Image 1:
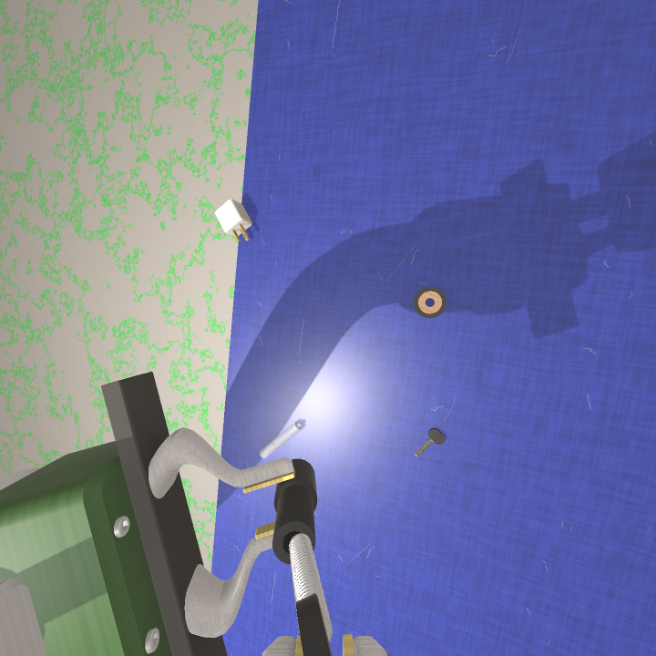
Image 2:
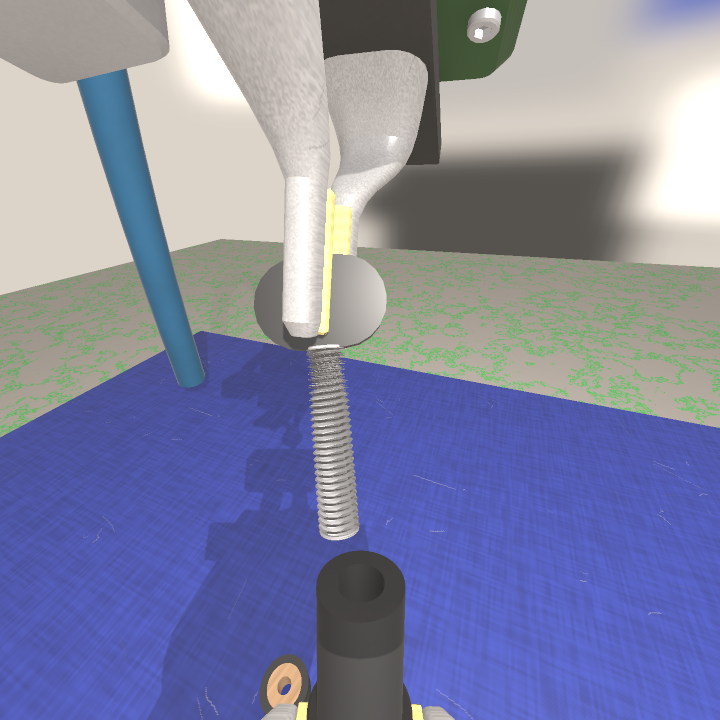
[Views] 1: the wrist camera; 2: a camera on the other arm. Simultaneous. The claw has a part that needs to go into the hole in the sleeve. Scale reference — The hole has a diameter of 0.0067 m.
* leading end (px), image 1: (300, 544)
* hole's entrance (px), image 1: (294, 543)
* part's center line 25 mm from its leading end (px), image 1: (314, 625)
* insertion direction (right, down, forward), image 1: [-0.09, 0.00, 1.00]
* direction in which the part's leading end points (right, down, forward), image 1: [-0.20, 0.13, 0.97]
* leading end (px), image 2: (339, 530)
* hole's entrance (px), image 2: (360, 581)
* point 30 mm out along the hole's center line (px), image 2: (362, 368)
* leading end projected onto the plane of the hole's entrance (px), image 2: (339, 567)
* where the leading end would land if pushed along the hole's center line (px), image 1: (300, 529)

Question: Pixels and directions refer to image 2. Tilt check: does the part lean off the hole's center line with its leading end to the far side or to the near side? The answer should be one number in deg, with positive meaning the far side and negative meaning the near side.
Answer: -8

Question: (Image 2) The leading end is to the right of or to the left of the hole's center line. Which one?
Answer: left

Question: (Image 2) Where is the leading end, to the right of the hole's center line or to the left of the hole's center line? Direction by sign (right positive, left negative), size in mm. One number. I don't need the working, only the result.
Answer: -3.1

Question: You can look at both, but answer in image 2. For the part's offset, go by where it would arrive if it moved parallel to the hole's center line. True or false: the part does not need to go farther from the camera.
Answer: True

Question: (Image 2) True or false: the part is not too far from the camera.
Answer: False

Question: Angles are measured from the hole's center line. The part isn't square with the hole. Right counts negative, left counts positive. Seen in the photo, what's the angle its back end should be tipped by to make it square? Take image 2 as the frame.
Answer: -5°

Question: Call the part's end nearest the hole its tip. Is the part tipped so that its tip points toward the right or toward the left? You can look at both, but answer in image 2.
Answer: Its tip points toward the right.

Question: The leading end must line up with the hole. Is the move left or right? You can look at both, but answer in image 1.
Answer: left
